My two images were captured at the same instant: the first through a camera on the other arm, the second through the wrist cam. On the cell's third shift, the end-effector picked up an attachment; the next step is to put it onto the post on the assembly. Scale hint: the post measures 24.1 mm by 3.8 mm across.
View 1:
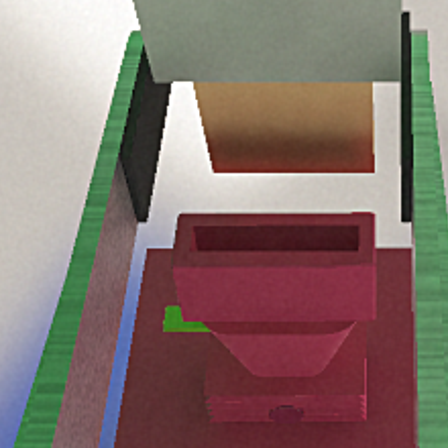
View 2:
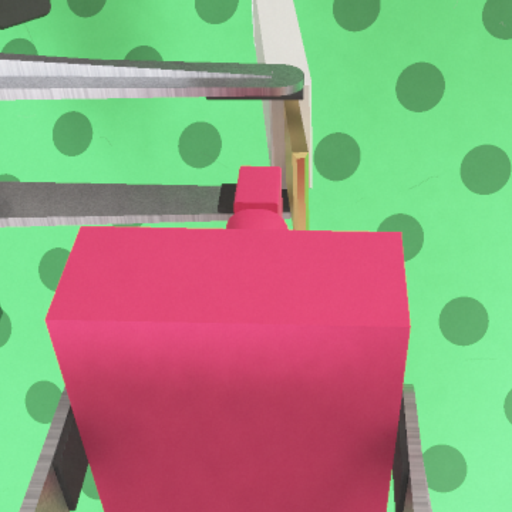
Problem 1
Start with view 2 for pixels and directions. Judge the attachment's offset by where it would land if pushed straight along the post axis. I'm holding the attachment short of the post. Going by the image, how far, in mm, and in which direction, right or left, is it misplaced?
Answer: 10.1 mm, left
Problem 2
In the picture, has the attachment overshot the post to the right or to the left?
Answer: It has overshot to the left.
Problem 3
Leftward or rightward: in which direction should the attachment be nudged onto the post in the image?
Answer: Rightward
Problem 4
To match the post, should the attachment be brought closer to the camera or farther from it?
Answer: Closer
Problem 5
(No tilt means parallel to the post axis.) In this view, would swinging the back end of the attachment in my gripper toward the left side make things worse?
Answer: Yes
